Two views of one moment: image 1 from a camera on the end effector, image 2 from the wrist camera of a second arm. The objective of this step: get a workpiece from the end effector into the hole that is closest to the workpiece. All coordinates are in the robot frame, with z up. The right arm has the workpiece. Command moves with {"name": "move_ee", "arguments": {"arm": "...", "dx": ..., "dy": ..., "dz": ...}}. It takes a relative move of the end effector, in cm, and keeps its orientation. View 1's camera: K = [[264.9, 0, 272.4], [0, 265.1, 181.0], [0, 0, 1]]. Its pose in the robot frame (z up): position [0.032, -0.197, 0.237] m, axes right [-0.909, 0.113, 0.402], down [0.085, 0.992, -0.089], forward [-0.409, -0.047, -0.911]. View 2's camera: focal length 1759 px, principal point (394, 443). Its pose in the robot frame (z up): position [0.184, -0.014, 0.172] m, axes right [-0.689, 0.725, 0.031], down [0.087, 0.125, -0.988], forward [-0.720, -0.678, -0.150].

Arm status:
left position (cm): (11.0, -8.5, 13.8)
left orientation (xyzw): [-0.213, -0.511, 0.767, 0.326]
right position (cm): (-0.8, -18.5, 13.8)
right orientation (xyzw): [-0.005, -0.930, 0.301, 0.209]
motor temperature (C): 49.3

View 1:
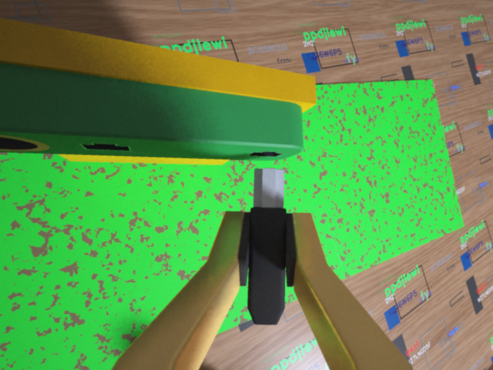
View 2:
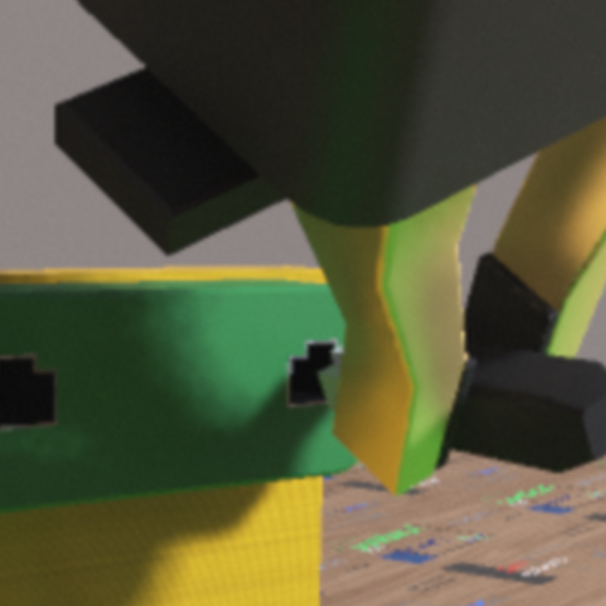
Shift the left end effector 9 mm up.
{"name": "move_ee", "arguments": {"arm": "left", "dx": 0.0, "dy": 0.0, "dz": 0.9}}
